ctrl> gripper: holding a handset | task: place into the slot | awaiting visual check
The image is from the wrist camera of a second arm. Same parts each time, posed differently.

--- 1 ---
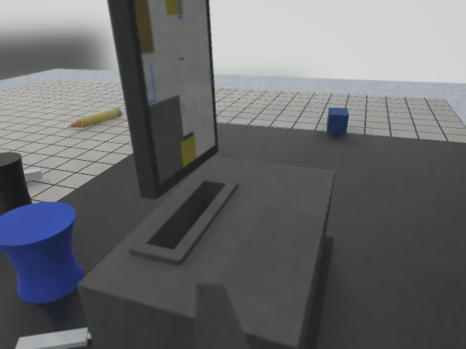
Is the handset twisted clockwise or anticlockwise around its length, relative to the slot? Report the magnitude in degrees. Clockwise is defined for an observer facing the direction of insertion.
clockwise, 3°
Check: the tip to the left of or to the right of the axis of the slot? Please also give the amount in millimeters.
left, 2 mm
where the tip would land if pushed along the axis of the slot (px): (188, 213)

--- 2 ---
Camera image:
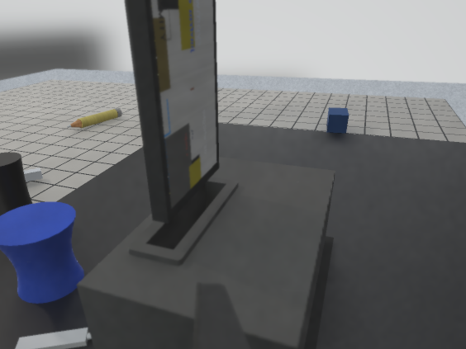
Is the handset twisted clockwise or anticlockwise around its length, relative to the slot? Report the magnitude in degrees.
0°
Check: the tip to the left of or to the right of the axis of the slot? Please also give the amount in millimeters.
0 mm
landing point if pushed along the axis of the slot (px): (191, 209)

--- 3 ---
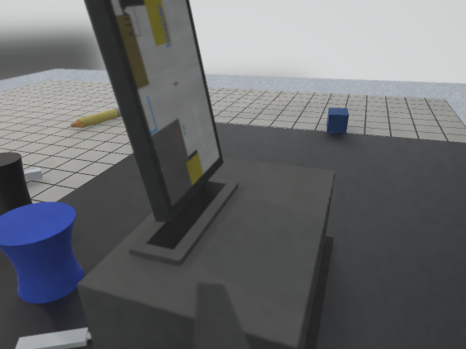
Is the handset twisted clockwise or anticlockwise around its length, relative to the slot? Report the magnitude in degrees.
clockwise, 1°
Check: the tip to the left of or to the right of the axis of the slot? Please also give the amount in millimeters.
right, 2 mm
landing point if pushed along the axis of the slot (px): (195, 212)

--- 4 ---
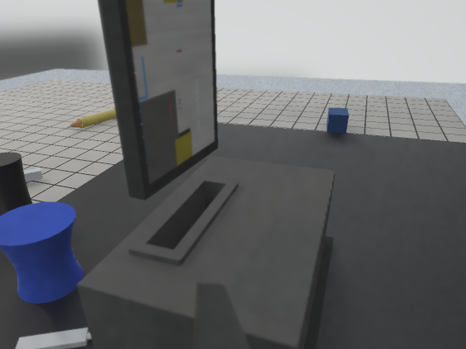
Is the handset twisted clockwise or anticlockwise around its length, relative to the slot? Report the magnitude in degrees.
clockwise, 6°
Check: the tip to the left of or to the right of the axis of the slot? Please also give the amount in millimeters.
left, 4 mm
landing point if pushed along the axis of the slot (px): (183, 219)

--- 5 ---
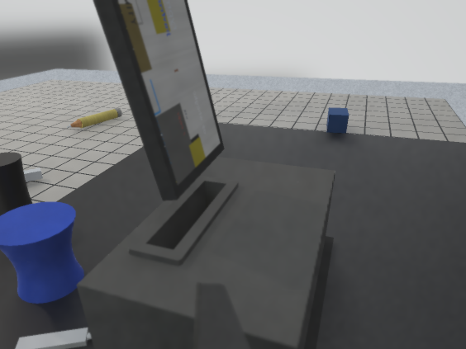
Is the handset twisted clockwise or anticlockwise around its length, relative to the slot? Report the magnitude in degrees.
0°
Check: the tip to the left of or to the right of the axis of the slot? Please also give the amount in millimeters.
right, 4 mm
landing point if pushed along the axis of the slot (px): (199, 201)

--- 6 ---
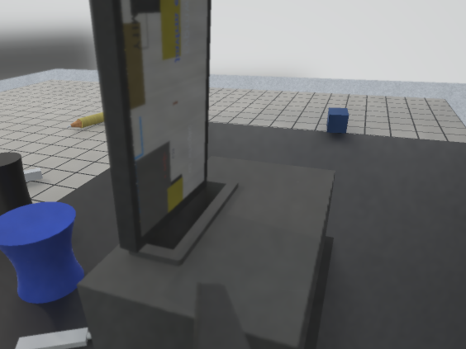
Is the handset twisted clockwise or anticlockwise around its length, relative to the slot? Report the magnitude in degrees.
clockwise, 3°
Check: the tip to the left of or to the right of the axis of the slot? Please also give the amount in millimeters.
left, 10 mm
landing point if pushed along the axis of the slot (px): (171, 231)

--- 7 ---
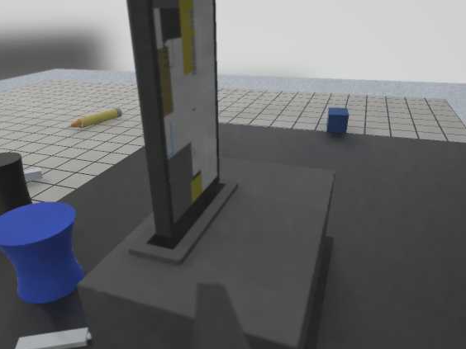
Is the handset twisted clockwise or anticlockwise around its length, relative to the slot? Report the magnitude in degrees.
0°
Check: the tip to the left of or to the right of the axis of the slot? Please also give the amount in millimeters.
0 mm
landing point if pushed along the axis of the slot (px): (192, 206)

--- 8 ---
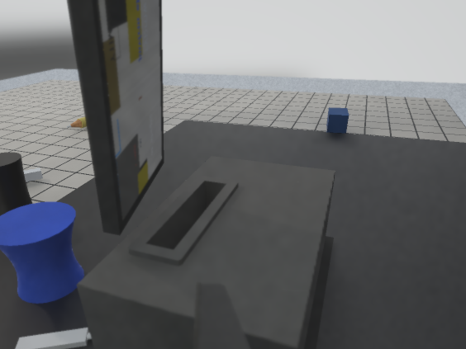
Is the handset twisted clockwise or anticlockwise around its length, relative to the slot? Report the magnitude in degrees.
anticlockwise, 10°
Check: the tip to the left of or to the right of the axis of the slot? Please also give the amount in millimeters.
left, 24 mm
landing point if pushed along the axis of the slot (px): (140, 211)
